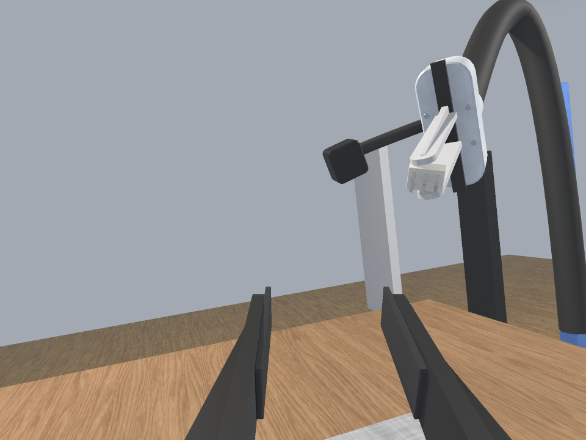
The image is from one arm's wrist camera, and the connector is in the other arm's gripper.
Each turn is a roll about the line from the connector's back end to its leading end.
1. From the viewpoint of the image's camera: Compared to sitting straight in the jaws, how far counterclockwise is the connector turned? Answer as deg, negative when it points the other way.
-17

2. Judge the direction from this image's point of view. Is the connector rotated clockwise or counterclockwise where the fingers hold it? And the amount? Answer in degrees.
17 degrees clockwise
